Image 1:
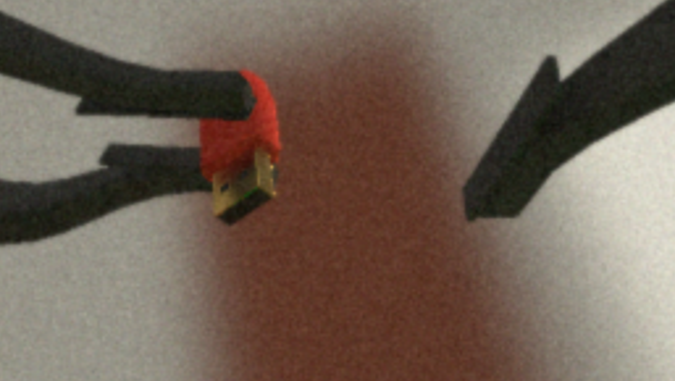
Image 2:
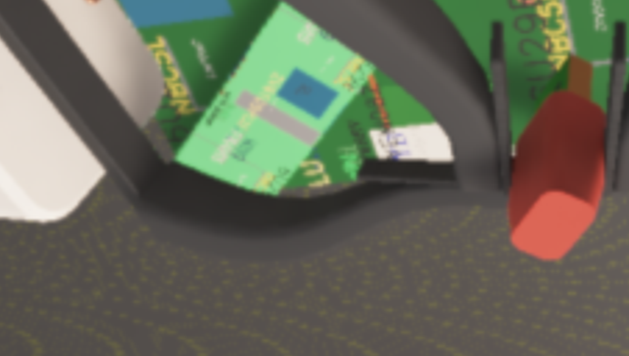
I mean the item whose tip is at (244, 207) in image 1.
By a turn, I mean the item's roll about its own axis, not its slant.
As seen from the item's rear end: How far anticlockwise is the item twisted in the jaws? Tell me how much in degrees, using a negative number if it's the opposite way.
-29

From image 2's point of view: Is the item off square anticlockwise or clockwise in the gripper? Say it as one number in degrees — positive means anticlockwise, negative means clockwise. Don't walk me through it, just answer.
-29

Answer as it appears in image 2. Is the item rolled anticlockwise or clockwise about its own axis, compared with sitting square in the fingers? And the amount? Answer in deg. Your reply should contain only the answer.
29 deg clockwise
